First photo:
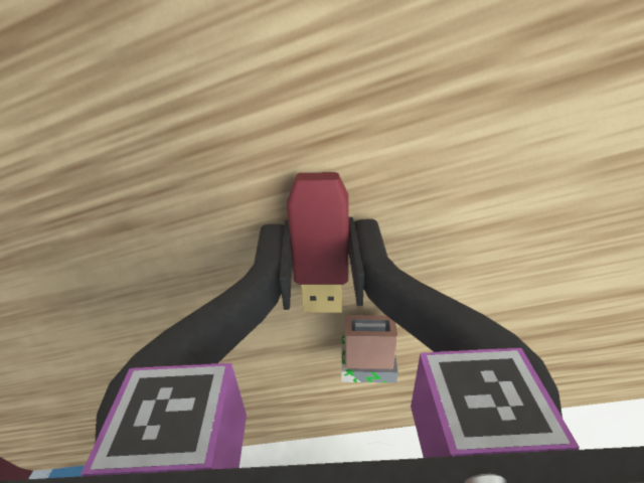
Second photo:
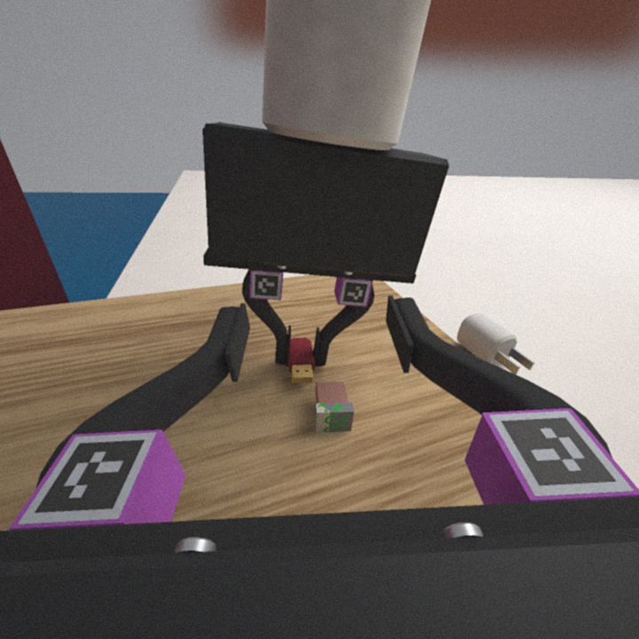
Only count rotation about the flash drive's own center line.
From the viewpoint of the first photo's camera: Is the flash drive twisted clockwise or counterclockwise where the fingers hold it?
Clockwise
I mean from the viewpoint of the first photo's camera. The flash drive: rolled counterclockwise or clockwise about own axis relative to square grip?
Clockwise
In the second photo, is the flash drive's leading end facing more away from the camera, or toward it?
Toward
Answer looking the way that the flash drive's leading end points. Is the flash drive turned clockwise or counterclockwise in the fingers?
Clockwise
